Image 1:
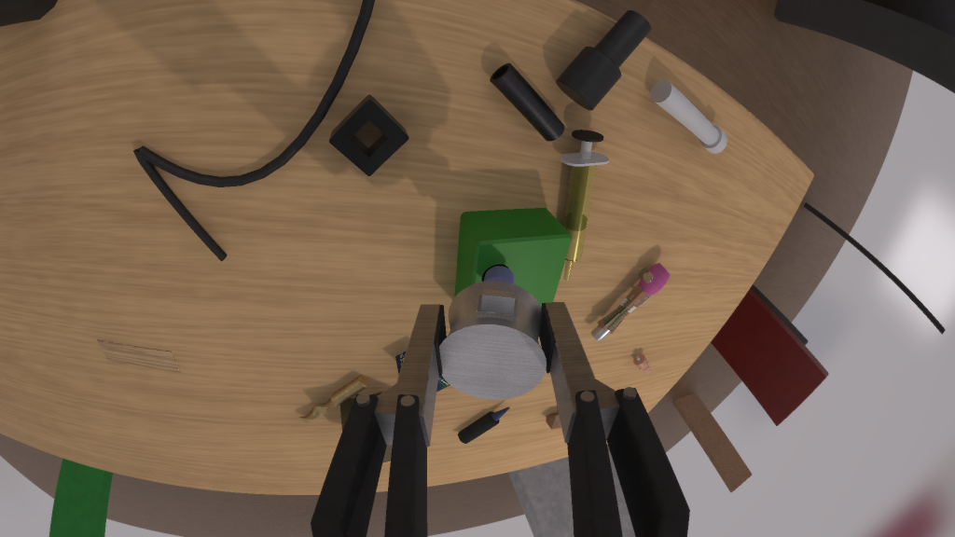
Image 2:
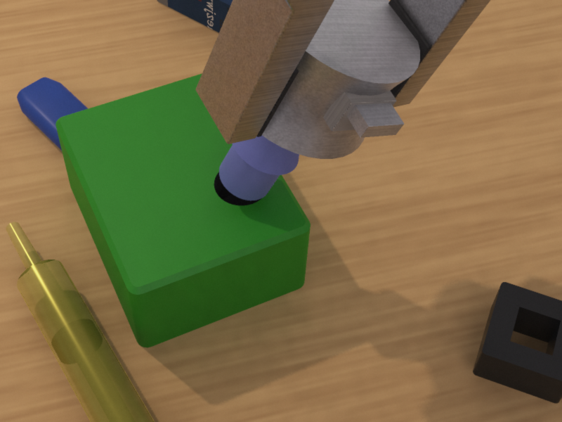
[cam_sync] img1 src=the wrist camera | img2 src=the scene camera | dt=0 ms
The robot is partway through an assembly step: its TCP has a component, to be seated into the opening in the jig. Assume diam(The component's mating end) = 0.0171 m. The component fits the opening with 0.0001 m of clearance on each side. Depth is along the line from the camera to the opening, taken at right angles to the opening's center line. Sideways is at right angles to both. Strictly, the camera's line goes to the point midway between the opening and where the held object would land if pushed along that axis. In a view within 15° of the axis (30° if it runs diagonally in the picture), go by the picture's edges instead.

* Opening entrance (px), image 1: (496, 276)
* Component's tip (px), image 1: (499, 278)
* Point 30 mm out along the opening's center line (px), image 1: (514, 311)
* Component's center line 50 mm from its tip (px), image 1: (493, 338)
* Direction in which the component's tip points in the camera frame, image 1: [0.09, -0.51, 0.86]
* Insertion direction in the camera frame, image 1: [-0.30, -0.59, 0.75]
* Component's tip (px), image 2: (243, 180)
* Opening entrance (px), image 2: (241, 183)
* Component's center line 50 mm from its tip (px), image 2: (315, 66)
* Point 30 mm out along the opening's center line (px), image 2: (241, 120)
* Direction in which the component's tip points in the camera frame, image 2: [-0.43, 0.60, 0.67]
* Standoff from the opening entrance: 4.7 mm
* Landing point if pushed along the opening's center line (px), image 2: (243, 189)
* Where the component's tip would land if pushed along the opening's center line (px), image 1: (497, 273)
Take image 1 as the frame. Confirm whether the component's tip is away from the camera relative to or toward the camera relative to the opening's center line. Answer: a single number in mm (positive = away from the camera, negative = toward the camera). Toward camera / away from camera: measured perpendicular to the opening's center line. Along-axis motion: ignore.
-1.8
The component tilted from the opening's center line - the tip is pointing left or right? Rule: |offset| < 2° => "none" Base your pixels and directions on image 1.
Right
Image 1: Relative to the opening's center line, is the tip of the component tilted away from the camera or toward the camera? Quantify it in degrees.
Away, 16°
